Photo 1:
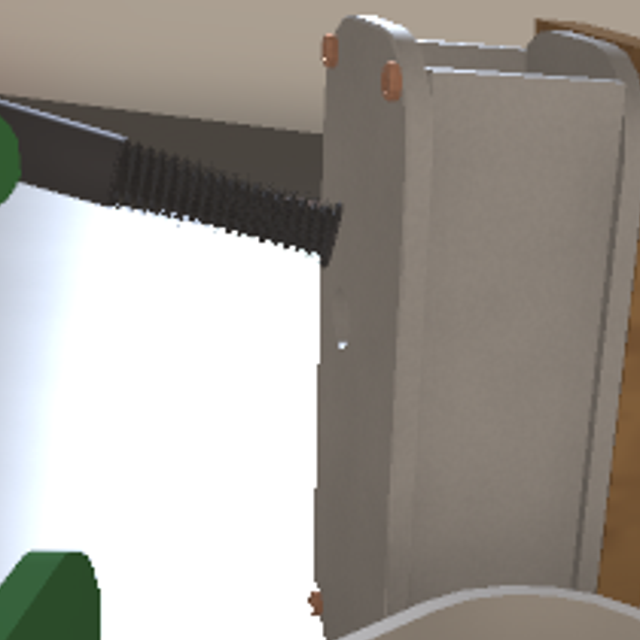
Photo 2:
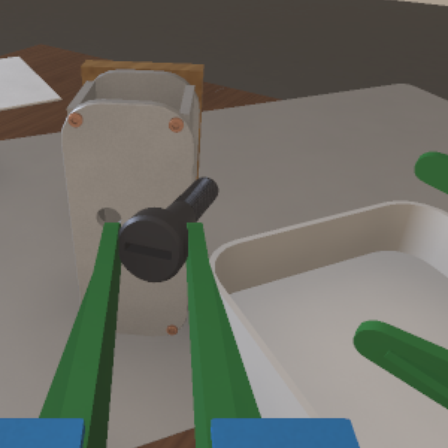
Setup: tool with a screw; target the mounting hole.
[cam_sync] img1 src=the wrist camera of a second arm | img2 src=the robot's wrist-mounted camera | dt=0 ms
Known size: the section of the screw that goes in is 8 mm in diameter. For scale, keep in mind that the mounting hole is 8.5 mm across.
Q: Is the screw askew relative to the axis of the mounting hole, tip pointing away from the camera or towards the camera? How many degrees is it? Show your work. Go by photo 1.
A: If it were straight, the screw would be seen about 76° from end-on
It's seen about 87° from end-on
Its tail end leans 87 - 76 = 11° away from the camera, so its tip points towards the camera
Answer: towards, 11°
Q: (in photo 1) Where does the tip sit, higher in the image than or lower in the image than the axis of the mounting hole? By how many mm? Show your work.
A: Tip at (334, 236), mounting hole at (341, 317)
Gap along the axis ≈ 9.2 mm
Pushed straight in, it lands at (413, 237)
Its miss has a component of 79.5 px up in the image
Scale that way ≈ 7.92 px/mm
Offset = 79.5 / 7.92 = 10.0 mm
Answer: higher, 10.0 mm
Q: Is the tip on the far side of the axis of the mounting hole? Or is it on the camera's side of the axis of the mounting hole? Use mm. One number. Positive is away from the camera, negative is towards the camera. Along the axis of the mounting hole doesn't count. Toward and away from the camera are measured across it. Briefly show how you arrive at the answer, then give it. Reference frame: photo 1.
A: Photo 1: tip at (334, 236), mounting hole at (341, 317)
Photo 2: tip at (205, 189), mounting hole at (108, 218)
Let g be the gap along the axis, d the offset away from photo 1's camera, and s the offset downward in photo 1
s ≈ -10.0 mm
In photo 1 it looks 0.3 mm out along the axis: 0.97 g + 0.24 d + 0.01 s = 0.3
In photo 2 it looks 23.4 mm across the axis (right is positive): -0.82 d + 0.57 s = 23.4
Solving: g = 9.2 mm, d = -35.5 mm
Answer: -35.5
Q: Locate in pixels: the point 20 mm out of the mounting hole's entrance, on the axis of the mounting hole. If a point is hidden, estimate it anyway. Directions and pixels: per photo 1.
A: (193, 319)
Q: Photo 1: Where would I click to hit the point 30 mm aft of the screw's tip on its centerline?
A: (54, 154)
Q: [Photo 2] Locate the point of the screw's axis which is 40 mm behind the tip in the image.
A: (157, 240)
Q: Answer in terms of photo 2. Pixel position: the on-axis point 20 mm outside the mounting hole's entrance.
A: (95, 256)
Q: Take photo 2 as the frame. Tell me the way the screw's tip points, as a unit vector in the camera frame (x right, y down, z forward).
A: [0.34, -0.31, 0.89]
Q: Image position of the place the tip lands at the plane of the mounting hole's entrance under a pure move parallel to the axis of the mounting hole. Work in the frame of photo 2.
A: (207, 174)
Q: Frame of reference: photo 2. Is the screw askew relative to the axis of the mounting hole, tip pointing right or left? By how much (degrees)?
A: right, 16°
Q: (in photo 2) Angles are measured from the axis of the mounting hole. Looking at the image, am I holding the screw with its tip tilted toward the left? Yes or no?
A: No
